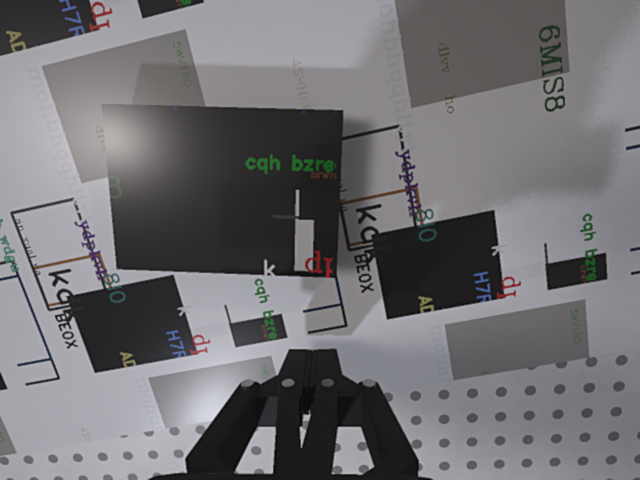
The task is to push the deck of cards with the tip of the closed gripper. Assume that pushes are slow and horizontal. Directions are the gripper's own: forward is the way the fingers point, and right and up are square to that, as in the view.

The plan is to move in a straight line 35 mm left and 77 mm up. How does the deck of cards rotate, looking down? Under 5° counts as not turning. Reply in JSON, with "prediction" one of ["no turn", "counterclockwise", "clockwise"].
{"prediction": "no turn"}
